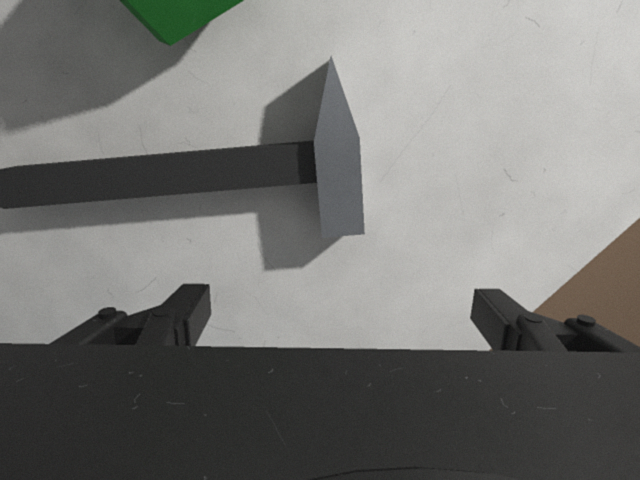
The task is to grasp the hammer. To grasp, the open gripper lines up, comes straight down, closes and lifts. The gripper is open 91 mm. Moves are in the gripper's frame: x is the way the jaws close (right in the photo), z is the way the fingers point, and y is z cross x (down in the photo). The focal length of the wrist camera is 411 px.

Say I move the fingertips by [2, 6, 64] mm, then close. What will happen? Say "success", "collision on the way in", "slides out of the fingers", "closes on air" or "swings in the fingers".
closes on air

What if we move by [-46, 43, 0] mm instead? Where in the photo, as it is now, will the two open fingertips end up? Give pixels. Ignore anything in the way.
[94, 399] and [335, 402]

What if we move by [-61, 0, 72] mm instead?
[126, 234] and [304, 237]
